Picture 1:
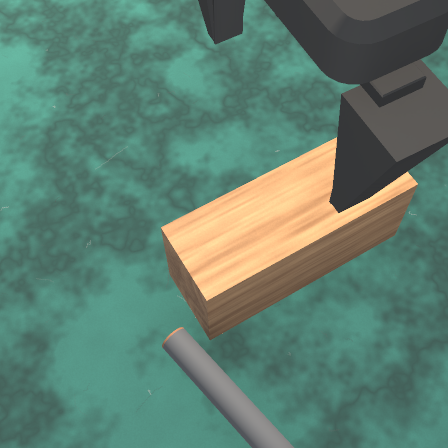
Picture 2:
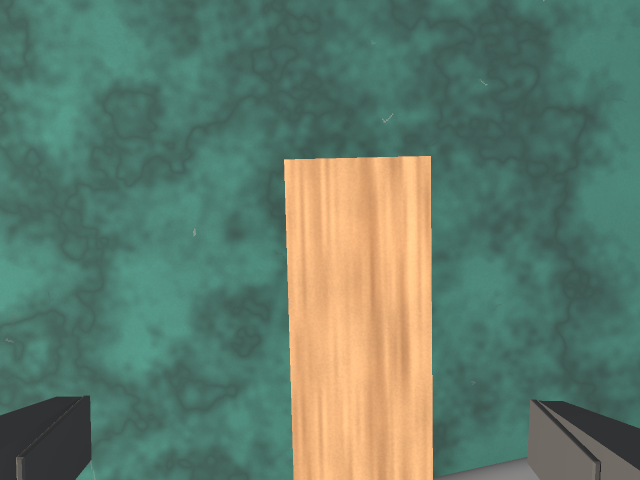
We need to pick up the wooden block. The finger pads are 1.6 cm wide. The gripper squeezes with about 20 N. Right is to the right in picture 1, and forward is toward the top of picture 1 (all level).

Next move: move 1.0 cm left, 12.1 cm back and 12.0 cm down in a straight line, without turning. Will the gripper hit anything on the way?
Yes.
